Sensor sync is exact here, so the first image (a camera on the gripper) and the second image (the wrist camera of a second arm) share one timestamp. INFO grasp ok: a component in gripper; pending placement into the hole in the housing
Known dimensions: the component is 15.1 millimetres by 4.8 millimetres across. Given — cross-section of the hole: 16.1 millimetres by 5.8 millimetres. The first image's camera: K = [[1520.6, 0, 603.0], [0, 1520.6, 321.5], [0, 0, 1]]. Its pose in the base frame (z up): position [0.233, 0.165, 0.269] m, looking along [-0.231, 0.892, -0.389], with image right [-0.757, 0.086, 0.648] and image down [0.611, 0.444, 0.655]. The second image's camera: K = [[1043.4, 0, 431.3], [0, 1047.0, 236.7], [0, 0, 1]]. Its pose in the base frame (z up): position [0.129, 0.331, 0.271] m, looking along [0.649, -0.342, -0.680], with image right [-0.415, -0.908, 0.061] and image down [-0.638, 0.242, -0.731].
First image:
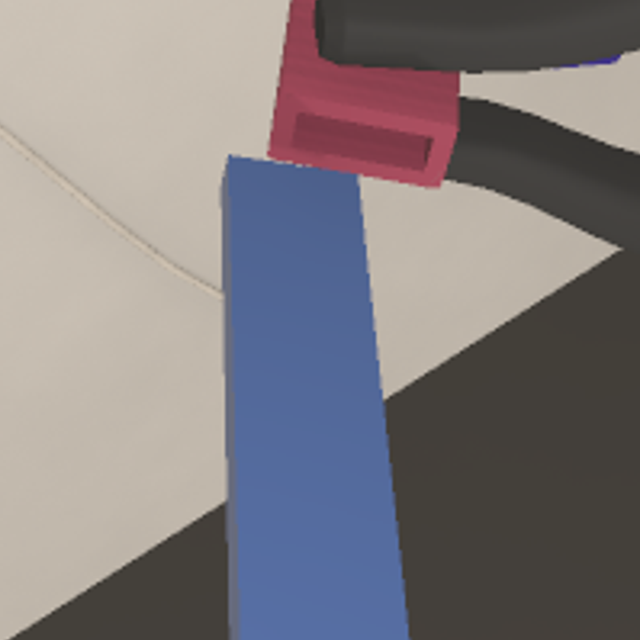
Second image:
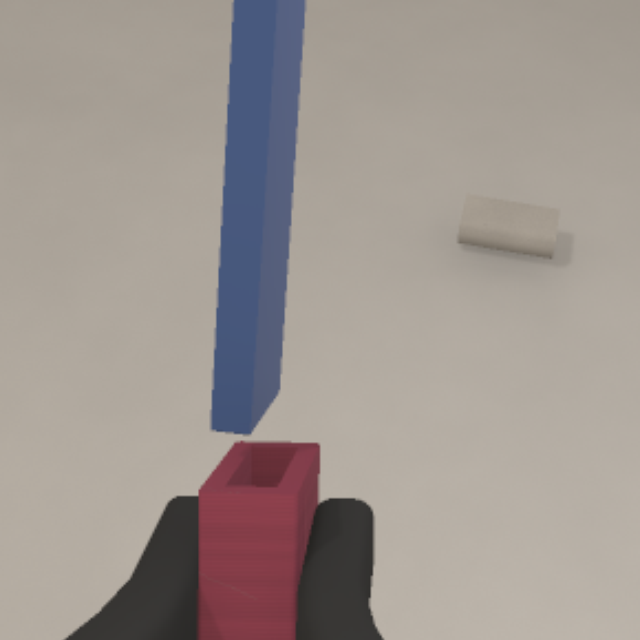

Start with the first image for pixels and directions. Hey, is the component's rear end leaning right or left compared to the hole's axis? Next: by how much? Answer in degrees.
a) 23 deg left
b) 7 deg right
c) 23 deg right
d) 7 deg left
b
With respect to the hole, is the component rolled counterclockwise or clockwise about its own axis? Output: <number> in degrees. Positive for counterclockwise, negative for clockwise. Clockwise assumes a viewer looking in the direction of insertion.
-4
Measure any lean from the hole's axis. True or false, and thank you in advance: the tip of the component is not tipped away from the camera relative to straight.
False
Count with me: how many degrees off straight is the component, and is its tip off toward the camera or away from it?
4 degrees, away from the camera.
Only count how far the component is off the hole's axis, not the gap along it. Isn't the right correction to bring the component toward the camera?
Yes
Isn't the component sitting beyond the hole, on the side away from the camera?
Yes
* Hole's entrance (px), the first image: (362, 142)
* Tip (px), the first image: (289, 178)
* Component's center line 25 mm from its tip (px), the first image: (299, 335)
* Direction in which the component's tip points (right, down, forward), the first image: [-0.18, -0.73, 0.66]
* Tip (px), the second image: (246, 411)
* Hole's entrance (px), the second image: (264, 465)
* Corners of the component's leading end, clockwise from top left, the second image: (243, 389), (279, 393), (250, 436), (210, 431)
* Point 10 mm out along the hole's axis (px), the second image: (264, 381)
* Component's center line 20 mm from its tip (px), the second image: (256, 254)
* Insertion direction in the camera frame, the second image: [-0.02, 1.00, 0.07]
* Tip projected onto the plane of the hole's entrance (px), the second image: (246, 447)
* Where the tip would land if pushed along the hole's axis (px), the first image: (293, 151)
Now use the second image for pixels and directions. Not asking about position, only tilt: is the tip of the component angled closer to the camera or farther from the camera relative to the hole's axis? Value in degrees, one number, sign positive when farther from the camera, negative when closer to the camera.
+8
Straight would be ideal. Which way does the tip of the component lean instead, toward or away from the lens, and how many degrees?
Away from the lens, 8°
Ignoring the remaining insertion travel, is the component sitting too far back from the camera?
Yes.
